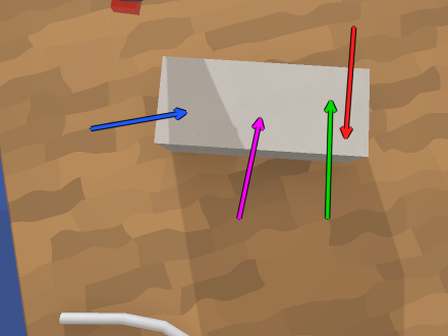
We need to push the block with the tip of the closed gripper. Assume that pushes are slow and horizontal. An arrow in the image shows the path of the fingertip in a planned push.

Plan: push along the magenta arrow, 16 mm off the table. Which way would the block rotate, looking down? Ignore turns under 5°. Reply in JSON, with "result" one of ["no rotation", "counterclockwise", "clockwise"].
{"result": "no rotation"}

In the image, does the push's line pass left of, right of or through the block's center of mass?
Through it

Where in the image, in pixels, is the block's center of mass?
(261, 113)

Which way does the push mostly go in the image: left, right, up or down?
up

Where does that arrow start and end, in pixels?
From (239, 217) to (259, 119)
